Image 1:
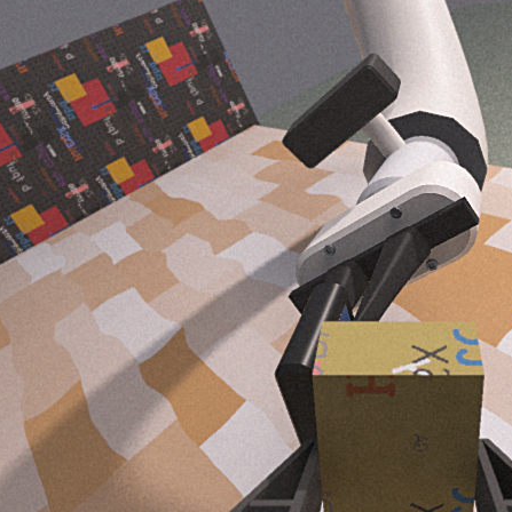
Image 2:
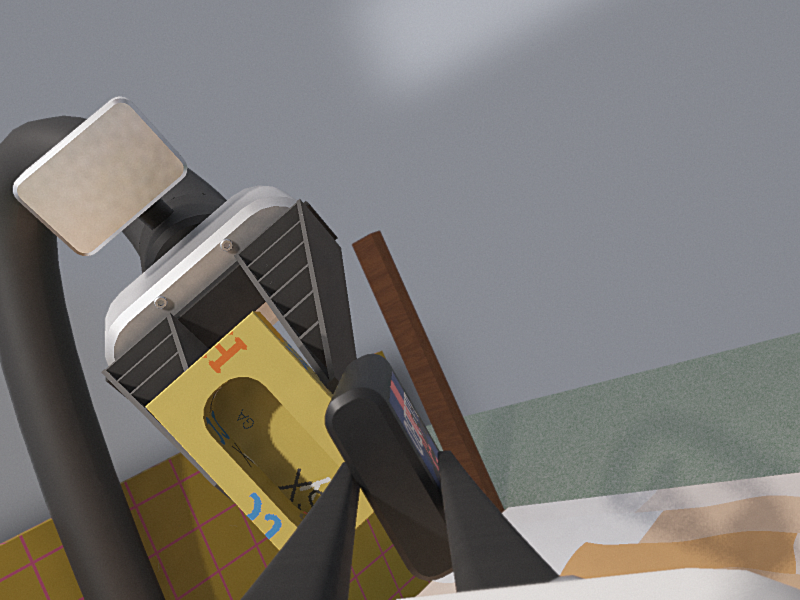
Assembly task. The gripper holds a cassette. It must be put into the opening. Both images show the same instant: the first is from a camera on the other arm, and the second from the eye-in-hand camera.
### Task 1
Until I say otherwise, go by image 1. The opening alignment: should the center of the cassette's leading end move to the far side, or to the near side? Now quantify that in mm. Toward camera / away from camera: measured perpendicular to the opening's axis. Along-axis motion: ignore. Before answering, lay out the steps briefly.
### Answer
Image 1: leading end at (308, 421), opening at (404, 418)
Image 2: leading end at (398, 427), opening at (278, 453)
Let g be the gap along the axis, d the offset away from image 1's camera, and s the offset to the right in image 1
s ≈ -24.0 mm
In image 1 it looks -0.4 mm out along the axis: 0.74 g - 0.67 d - 0.07 s = -0.4
In image 2 it looks 23.0 mm across the axis (right is positive): 0.93 d - 0.37 s = 23.0
Solving: g = 10.9 mm, d = 15.2 mm
Answer: 15.2 mm to the near side

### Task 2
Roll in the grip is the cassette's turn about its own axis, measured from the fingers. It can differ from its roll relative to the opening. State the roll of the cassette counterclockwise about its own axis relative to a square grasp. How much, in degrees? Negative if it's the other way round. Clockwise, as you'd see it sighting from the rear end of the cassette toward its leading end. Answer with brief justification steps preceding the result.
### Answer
Across its leading end, its midline runs from (293, 421) to (322, 420)
Square in the fingers, that would run from (296, 426) to (320, 415)
So it's rolled about 23° counterclockwise
Answer: 23

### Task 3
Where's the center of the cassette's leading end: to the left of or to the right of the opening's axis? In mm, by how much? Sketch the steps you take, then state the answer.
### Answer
Leading end at (308, 421), opening at (404, 418)
Gap along the axis ≈ 10.9 mm
Pushed straight in, it lands at (301, 456)
Its miss has a component of 99.5 px left
Scale that way ≈ 4.14 px/mm
Offset = 99.5 / 4.14 = 24.0 mm
Answer: 24.0 mm left

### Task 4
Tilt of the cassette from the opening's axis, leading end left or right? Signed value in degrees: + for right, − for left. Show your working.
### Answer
Leading end at (308, 421)
10 mm back along its center line: (318, 392)
If it were straight, that would be at (313, 392)
The difference has a component of 5.1 px right
At about 3.59 px/mm, that's 5.1 / 3.59 = 1.4 mm
Its rear end leans asin(1.4 / 10) = 8° that way, so its leading end points left
Answer: -8

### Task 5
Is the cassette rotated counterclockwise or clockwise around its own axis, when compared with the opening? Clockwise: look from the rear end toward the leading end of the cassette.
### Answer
clockwise

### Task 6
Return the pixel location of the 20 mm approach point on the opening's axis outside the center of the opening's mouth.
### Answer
(404, 359)

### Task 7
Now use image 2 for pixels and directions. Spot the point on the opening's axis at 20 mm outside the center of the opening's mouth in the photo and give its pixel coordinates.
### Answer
(270, 473)

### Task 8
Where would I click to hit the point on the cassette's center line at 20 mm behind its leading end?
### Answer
(397, 454)

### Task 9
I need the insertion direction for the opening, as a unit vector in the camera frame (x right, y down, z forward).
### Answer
[-0.10, 0.02, 1.00]

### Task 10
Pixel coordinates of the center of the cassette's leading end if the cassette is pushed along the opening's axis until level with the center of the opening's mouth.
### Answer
(393, 419)
